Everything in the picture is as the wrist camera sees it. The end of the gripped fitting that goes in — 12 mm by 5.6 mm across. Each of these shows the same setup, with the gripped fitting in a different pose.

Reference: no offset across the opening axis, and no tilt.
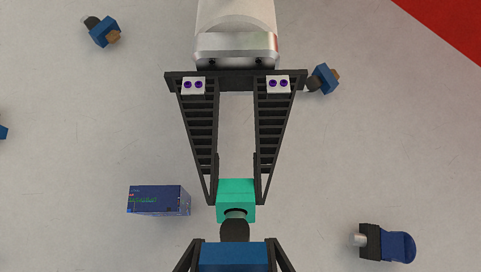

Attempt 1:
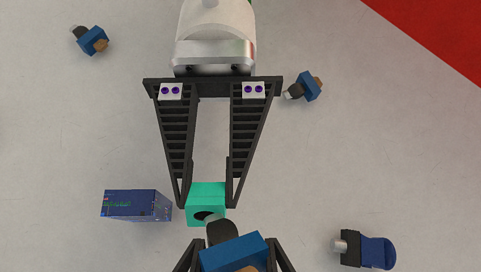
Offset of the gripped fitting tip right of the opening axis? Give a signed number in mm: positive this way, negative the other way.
+5
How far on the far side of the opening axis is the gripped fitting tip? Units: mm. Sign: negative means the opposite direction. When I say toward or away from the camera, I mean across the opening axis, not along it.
-2
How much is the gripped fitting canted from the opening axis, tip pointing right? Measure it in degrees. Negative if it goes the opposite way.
-24

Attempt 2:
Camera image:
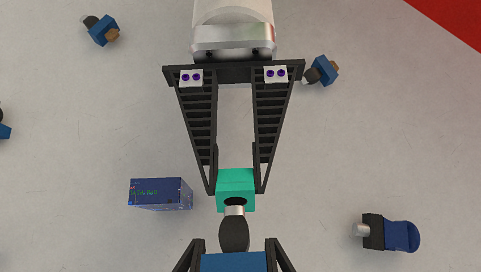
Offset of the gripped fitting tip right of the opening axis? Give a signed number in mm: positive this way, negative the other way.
-1
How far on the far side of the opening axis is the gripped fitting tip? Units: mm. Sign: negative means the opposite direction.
-1
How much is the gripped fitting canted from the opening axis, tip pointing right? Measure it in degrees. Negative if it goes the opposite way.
-2
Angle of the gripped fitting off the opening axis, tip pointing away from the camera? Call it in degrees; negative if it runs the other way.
-21

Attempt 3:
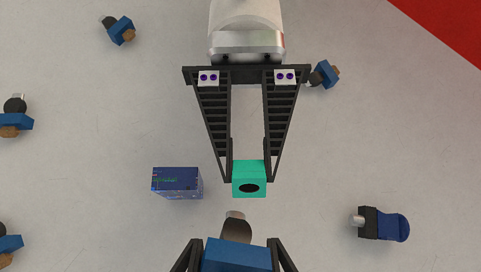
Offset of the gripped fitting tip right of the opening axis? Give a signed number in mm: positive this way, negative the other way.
-8
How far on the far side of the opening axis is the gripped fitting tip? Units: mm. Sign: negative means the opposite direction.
-1
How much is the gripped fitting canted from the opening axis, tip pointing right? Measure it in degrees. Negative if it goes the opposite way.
0
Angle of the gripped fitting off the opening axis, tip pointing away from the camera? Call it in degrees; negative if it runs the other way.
0

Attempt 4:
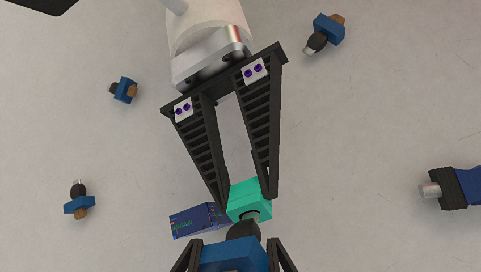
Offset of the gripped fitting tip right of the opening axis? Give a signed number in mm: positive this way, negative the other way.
+1
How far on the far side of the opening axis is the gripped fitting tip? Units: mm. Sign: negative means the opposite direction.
-1
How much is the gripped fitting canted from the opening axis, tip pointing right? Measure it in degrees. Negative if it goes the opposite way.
+13
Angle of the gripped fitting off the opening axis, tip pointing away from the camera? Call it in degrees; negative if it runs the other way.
+5

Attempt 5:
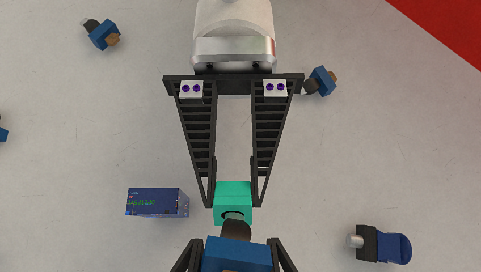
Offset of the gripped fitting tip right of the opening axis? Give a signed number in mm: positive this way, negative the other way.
+1
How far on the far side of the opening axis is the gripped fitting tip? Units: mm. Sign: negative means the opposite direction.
-2
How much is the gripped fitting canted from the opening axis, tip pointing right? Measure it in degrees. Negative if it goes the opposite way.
-1
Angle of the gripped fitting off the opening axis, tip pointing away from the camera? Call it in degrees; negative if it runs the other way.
+4

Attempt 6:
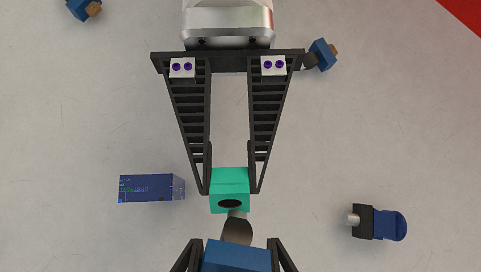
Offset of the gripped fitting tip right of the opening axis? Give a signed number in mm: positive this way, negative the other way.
+5
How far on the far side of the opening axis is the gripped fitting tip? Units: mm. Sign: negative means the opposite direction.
+6
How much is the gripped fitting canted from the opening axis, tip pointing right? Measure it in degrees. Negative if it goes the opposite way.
+3
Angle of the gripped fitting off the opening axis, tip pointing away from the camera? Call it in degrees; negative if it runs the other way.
+3

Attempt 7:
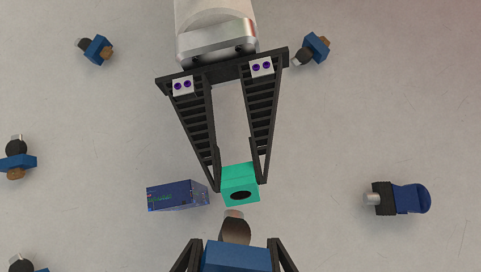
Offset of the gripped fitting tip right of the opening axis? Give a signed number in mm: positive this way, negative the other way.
-4
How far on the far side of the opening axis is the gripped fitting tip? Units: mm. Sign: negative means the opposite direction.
-2
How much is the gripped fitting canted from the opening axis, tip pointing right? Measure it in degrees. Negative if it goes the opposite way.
0
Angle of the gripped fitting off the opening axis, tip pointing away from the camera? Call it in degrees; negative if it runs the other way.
0
